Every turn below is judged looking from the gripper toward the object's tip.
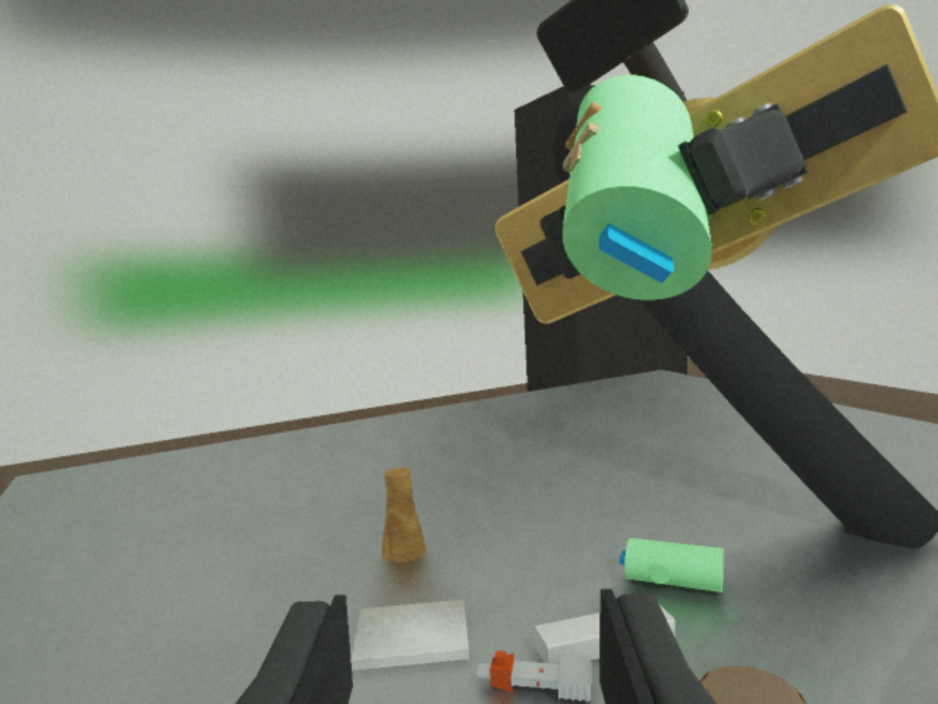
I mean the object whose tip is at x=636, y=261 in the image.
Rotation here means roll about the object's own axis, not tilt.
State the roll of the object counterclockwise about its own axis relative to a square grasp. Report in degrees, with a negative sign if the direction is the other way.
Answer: -28
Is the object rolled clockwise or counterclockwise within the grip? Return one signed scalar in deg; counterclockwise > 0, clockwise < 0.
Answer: -28
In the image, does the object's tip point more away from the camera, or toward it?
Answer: Toward
